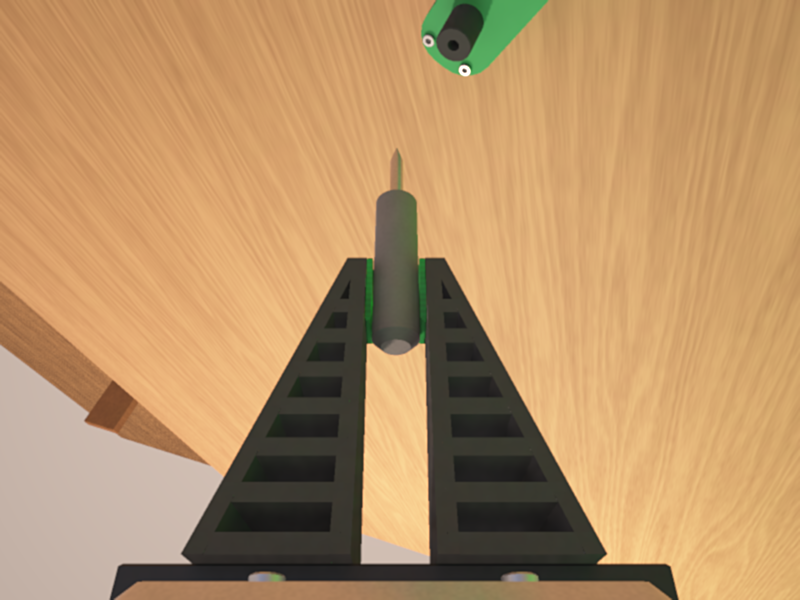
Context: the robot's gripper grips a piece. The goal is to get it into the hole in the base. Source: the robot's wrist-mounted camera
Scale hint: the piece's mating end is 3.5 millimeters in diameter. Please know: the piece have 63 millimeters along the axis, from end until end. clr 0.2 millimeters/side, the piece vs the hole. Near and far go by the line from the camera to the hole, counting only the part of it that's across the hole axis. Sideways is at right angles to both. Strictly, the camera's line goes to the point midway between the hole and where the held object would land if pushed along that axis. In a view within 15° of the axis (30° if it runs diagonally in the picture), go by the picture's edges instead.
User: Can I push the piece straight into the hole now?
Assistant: No. Tilt the piece's back end 18° left and 9° to the far side, pivoting on its leading end. Shift the piece 1 mm to the near side. Then guide it straight in.

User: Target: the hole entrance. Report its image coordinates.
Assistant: x=453, y=45

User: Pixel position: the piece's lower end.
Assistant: x=396, y=148

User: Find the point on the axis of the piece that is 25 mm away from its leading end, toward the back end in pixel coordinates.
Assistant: x=396, y=215

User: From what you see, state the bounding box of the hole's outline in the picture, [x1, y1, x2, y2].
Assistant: [447, 39, 459, 51]

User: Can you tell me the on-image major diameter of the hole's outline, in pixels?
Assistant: 12

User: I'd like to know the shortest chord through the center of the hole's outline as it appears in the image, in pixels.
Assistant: 11

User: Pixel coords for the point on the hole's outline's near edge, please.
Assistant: x=455, y=40

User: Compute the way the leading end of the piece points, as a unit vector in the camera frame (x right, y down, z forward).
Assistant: [0.00, -0.81, 0.59]

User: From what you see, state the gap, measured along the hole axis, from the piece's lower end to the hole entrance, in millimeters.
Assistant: 50

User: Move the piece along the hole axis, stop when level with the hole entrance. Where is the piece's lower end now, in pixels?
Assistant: x=452, y=47

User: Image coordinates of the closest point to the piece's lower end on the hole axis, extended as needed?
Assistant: x=397, y=147
